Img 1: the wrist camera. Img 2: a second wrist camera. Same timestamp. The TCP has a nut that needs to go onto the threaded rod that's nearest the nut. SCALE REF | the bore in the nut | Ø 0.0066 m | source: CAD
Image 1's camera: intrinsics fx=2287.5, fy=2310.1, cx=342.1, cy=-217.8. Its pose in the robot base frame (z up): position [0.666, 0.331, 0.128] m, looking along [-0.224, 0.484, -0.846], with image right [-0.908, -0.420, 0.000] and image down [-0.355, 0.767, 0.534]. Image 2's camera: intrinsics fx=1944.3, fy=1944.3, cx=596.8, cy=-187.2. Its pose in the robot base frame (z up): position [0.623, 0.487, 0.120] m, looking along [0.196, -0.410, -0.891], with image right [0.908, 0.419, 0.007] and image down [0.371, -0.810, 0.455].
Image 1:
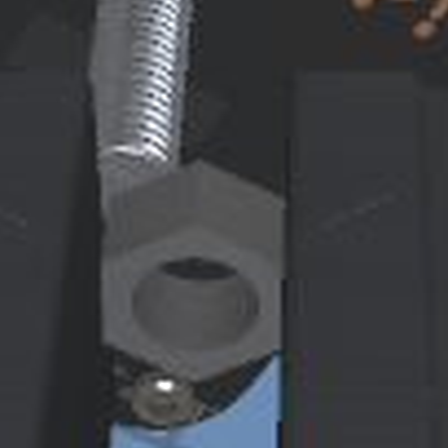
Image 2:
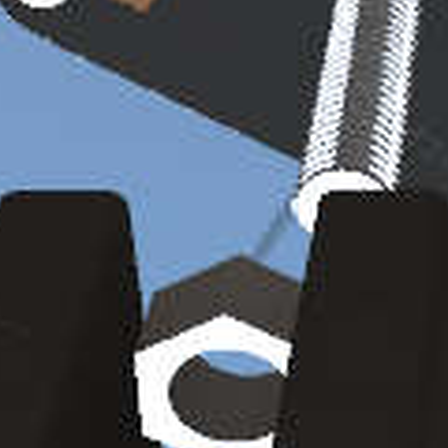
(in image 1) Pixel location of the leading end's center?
(200, 235)

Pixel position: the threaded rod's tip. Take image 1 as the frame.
(123, 188)

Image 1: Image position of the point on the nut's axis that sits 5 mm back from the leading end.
(195, 304)

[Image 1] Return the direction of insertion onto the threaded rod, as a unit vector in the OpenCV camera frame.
[0.00, -0.53, 0.85]

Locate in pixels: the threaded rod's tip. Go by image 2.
(343, 208)

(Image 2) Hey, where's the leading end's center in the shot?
(245, 329)

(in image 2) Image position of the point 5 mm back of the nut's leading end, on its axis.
(231, 395)

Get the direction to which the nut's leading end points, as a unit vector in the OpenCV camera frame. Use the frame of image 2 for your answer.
[-0.01, -0.45, 0.89]

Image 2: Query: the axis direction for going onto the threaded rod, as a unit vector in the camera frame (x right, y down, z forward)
[-0.01, -0.45, 0.89]

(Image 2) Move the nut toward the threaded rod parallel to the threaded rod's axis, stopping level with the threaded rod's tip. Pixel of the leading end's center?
(263, 248)

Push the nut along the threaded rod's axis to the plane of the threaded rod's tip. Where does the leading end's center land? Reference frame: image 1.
(206, 149)

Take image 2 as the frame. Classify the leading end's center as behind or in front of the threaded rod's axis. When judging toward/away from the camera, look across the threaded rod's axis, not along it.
Behind

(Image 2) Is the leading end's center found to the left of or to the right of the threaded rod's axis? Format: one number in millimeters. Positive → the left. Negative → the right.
4.1
